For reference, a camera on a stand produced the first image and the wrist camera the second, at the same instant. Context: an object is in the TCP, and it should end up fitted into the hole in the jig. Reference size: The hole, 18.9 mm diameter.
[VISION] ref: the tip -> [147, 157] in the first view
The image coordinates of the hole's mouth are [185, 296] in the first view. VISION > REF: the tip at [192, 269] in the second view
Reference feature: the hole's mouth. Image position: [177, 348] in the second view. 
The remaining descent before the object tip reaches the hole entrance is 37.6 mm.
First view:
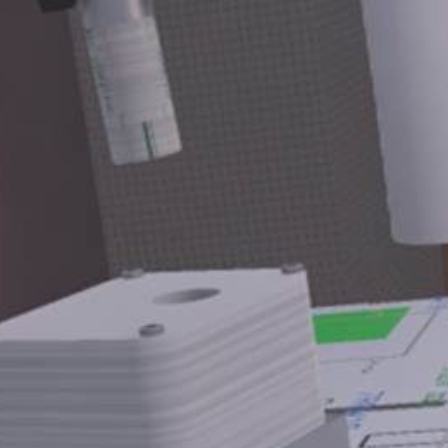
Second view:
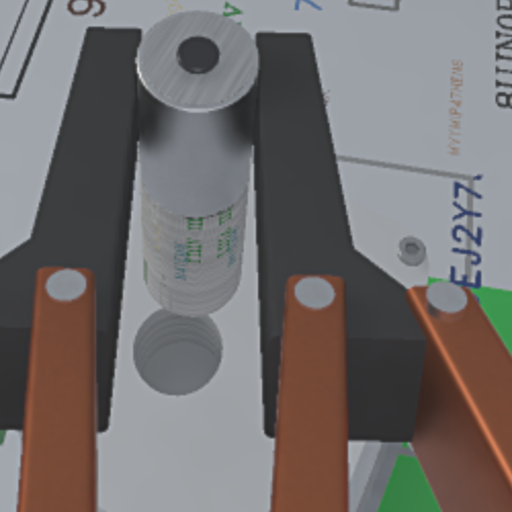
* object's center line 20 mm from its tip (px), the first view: [131, 81]
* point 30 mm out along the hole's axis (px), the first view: [169, 184]
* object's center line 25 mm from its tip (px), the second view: [194, 198]
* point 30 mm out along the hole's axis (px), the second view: [169, 280]
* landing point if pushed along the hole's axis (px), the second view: [200, 357]
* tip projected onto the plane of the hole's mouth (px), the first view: [168, 297]

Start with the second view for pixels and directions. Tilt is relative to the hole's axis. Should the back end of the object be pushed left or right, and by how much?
Left, 3°

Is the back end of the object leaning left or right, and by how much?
Right, 3°

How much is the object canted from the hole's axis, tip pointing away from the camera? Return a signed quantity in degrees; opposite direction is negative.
1

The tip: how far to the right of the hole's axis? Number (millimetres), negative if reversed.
4.5

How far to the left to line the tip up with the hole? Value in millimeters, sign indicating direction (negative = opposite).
4.5

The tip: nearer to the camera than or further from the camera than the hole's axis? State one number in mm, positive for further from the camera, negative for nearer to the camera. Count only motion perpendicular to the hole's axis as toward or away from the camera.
-2.3
